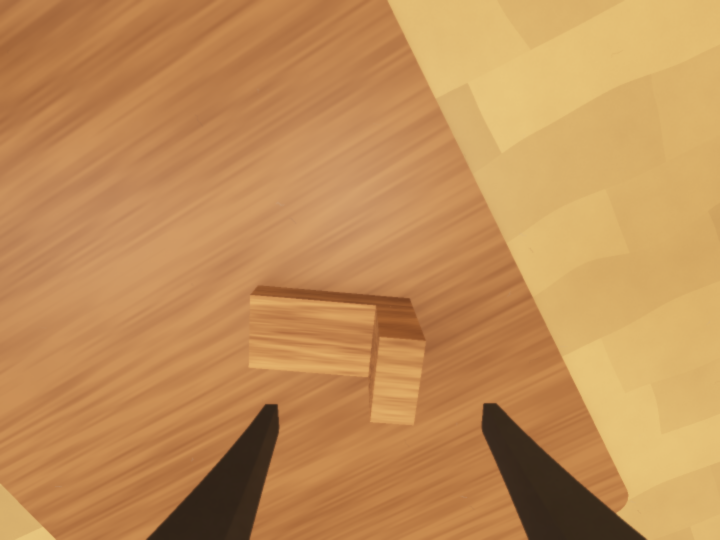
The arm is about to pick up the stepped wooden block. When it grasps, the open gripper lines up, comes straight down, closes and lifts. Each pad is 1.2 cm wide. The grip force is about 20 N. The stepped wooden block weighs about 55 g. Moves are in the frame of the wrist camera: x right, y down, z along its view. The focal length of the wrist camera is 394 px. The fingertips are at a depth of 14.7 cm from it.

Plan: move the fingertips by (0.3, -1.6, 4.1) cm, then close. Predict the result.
It's held firmly, and lifts cleanly.

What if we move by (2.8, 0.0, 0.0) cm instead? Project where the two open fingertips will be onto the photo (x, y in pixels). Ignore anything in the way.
(354, 416) and (557, 415)

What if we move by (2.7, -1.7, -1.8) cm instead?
(350, 385) and (581, 384)
